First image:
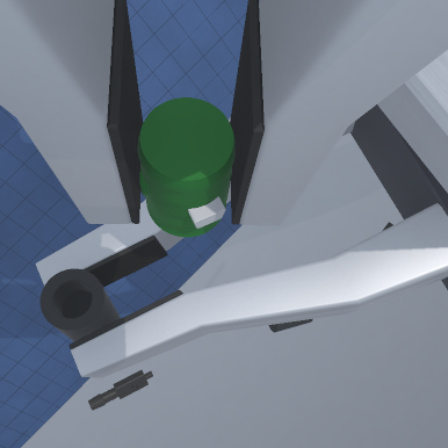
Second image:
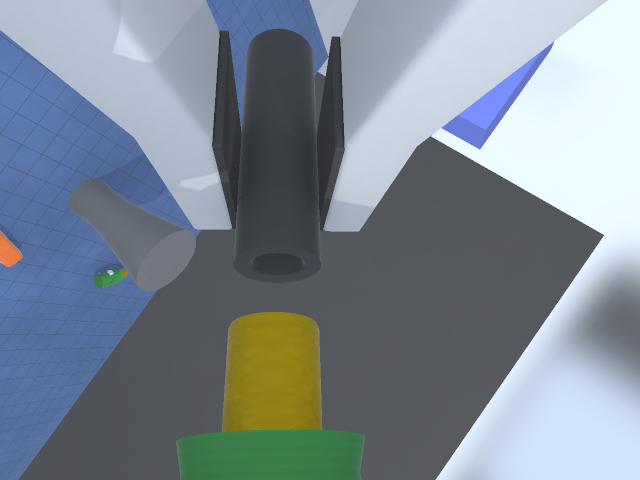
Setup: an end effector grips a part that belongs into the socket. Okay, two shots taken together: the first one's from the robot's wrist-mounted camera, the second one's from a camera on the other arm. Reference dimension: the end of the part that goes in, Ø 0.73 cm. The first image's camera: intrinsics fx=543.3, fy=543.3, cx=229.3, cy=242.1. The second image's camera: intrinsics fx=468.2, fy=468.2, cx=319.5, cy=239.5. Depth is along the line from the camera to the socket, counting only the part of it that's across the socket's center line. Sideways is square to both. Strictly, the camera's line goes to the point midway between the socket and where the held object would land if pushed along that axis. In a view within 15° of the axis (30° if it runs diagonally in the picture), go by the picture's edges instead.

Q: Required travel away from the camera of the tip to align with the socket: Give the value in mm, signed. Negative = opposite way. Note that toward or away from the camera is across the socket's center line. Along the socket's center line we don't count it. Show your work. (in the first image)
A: The first image: tip at x=186, y=218, socket at x=72, y=298
The second image: tip at x=274, y=326, socket at x=277, y=265
Let g be the gap along the axis, d the offset away from the first image's camera, and s the offset to the right in the first image
s ≈ 25.2 mm
In the first image it looks -1.9 mm out along the axis: 0.29 g + 0.89 d - 0.36 s = -1.9
In the second image it looks 4.9 mm out along the axis: 0.9 g - 0.04 d - 0.42 s = 4.9
Solving: g = 17.3 mm, d = 2.4 mm
Final answer: -2.4
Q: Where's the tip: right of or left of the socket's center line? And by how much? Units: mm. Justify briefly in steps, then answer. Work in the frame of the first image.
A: Tip at x=186, y=218, socket at x=72, y=298
Gap along the axis ≈ 17.3 mm
Pushed straight in, it lands at x=186, y=247
Its miss has a component of 124.3 px right
Scale that way ≈ 4.93 px/mm
Offset = 124.3 / 4.93 = 25.2 mm
Final answer: Right, 25.2 mm
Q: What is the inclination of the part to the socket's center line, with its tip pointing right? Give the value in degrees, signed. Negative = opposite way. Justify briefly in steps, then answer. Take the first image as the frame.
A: Tip at x=186, y=218
20 mm back along its center line: x=186, y=168
If it were straight, that would be at x=186, y=168
The difference has a component of 0.0 px left
At about 6.74 px/mm, that's 0.0 / 6.74 = 0.0 mm
Its back end leans asin(0.0 / 20) = 0° that way
Final answer: 0
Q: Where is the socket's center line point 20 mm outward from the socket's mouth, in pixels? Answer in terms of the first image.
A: x=49, y=272
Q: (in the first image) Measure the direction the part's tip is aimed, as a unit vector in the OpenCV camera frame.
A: [-0.08, 0.32, 0.94]
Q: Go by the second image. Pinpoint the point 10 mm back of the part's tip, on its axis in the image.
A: x=272, y=463
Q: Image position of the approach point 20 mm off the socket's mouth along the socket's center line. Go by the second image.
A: x=275, y=410
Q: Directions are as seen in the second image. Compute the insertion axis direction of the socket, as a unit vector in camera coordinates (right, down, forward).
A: [-0.03, -0.88, 0.47]
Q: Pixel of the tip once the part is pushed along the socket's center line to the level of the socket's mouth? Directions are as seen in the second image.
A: x=276, y=155
